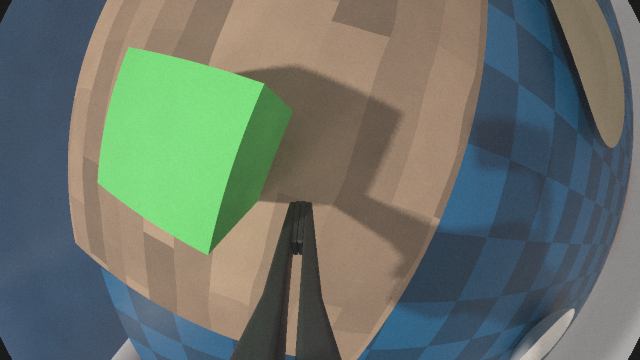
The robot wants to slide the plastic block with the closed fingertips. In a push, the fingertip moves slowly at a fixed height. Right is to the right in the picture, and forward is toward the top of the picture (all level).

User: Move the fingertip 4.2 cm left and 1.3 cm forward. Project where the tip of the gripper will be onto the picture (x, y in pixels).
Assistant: (212, 178)

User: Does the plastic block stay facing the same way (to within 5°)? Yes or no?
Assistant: No

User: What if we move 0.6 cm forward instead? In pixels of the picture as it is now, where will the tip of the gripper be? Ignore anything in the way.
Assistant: (301, 193)

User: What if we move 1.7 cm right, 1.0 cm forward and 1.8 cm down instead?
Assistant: (338, 179)

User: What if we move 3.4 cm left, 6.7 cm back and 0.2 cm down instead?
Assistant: (248, 310)

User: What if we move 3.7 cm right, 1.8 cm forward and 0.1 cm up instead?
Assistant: (387, 169)

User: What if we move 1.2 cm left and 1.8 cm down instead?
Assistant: (280, 196)
